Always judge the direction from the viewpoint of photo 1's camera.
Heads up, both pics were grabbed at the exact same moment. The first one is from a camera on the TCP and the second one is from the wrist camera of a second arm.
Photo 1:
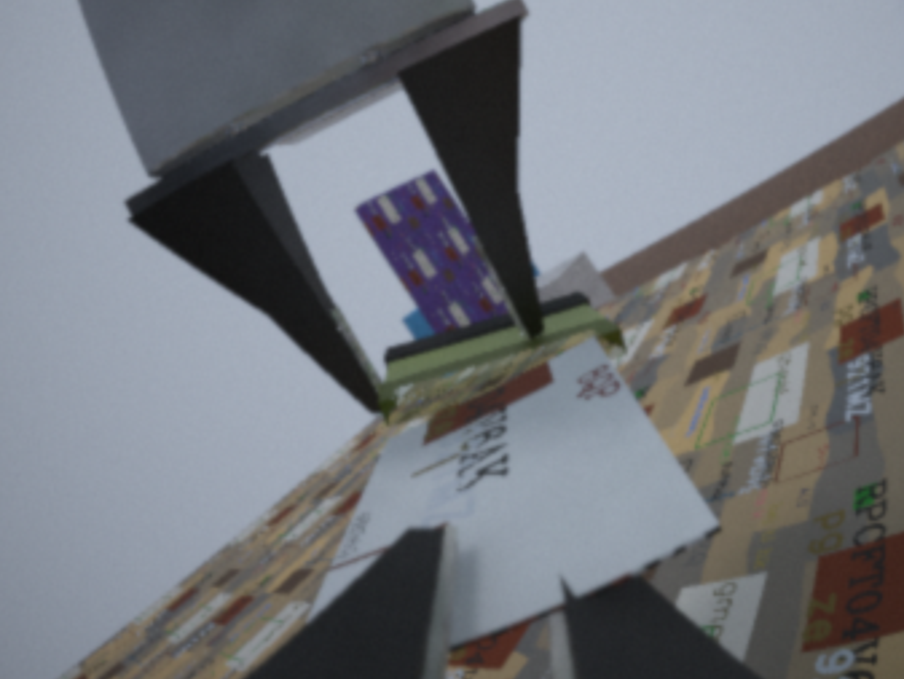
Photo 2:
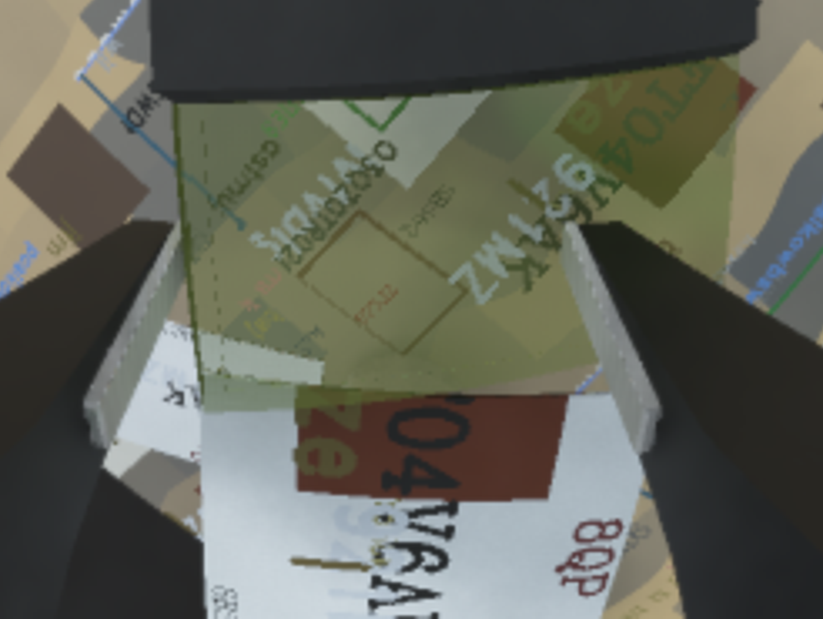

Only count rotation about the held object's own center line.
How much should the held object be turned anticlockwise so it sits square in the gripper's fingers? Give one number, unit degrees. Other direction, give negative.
-27
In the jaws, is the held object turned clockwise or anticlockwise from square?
Anticlockwise
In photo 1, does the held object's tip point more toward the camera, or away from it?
Away
